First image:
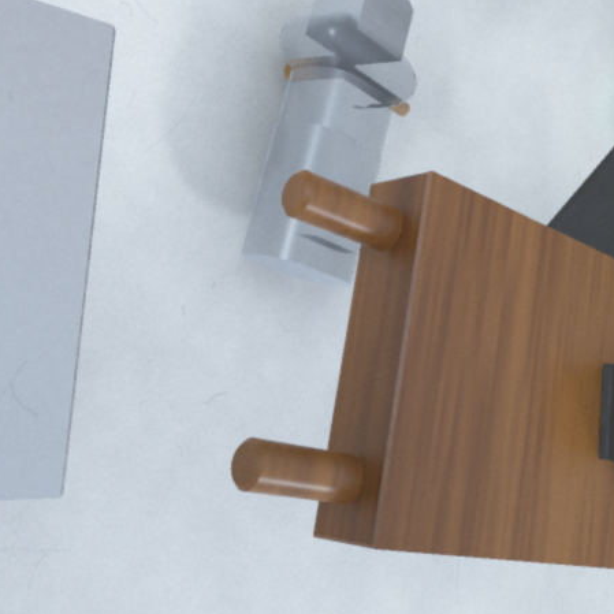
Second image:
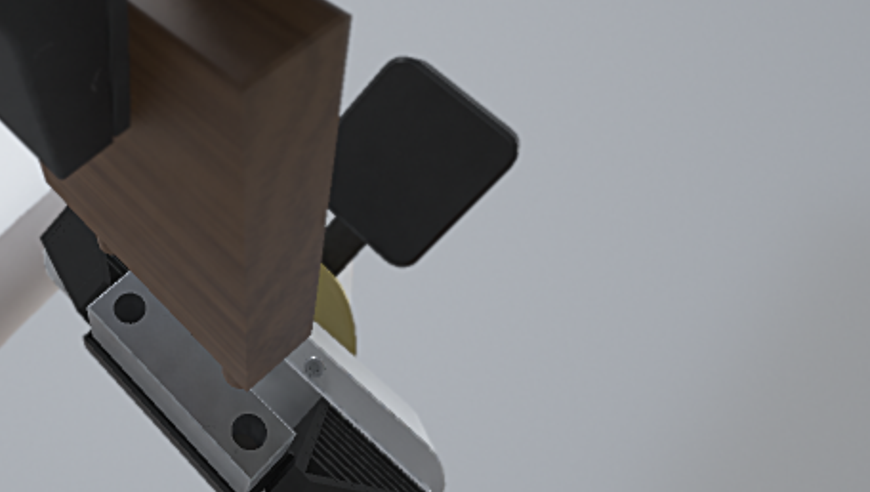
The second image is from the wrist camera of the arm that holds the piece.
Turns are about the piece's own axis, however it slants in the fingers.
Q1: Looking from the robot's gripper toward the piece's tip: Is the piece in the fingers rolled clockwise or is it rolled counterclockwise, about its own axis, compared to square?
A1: clockwise
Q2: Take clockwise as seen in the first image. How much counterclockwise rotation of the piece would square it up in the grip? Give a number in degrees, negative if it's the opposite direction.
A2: -3
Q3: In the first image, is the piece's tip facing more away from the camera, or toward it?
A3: toward
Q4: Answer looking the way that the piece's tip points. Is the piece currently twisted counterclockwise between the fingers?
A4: no
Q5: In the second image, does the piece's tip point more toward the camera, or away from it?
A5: away
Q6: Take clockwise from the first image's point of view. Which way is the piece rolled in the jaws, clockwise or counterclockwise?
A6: counterclockwise
